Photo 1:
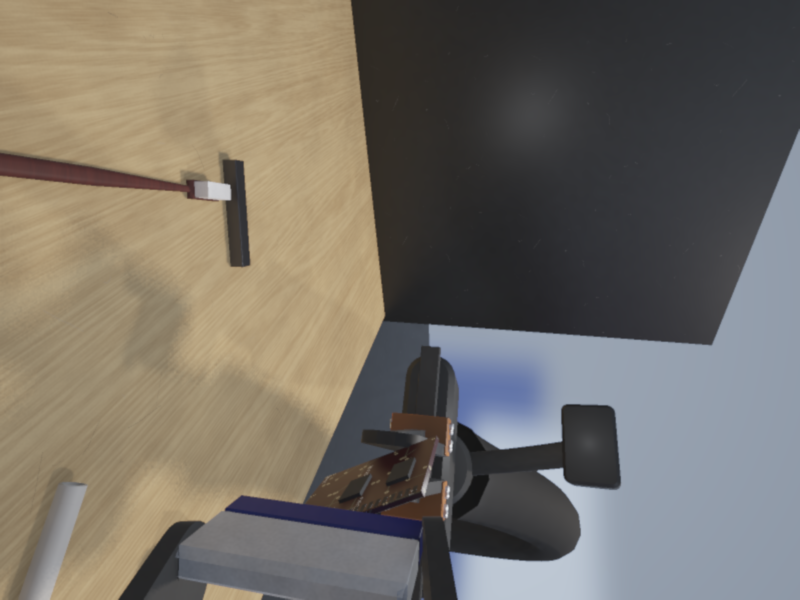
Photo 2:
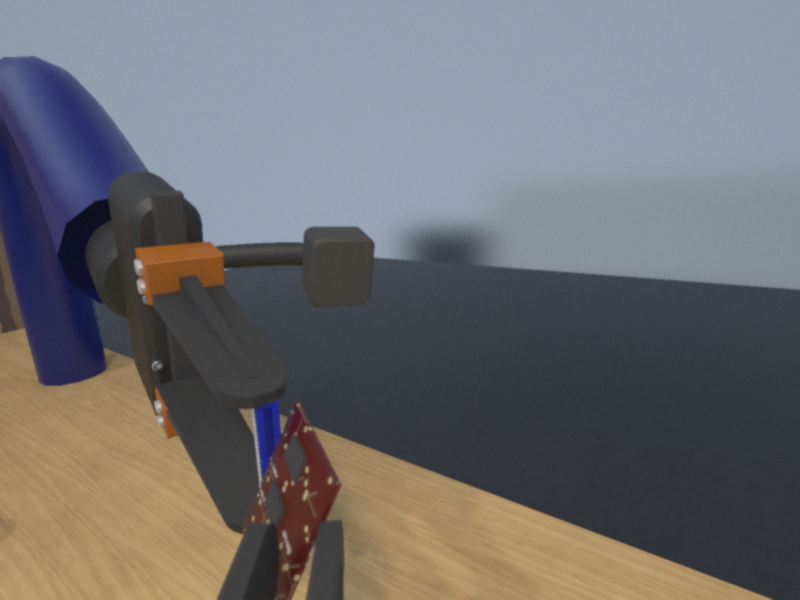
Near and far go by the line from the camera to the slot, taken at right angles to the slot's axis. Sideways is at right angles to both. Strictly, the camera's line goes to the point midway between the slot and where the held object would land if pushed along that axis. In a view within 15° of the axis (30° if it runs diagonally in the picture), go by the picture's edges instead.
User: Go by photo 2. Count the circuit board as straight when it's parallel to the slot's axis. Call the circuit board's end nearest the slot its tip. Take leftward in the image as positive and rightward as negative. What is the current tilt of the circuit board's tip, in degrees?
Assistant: 2°
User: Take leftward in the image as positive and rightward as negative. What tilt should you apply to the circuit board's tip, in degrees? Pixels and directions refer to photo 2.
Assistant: -2°
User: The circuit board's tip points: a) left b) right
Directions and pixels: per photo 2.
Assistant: a
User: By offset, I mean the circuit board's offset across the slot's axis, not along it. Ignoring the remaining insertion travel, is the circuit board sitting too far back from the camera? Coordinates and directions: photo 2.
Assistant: No.
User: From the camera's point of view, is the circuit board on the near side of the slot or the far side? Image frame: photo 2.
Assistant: The near side.
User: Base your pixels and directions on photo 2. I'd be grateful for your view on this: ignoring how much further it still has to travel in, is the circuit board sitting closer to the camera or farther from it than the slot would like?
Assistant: closer
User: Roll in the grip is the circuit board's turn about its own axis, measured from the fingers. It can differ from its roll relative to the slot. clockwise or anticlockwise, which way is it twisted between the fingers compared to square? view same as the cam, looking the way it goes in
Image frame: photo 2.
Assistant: clockwise
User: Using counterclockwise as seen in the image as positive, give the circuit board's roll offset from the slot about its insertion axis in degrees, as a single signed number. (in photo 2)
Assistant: -26
